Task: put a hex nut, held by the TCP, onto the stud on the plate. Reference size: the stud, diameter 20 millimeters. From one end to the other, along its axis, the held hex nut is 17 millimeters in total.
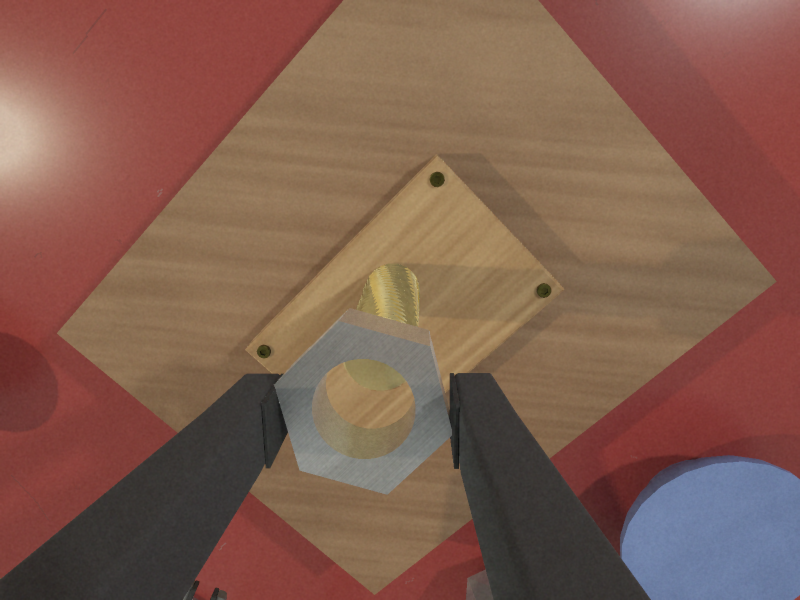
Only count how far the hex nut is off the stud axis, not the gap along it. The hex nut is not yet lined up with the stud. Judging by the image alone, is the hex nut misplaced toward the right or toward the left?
Toward the left
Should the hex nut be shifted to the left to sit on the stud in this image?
No
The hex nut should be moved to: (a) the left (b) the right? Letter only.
b
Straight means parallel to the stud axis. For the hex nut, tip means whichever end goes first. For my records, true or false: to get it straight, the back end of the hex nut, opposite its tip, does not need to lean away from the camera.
False
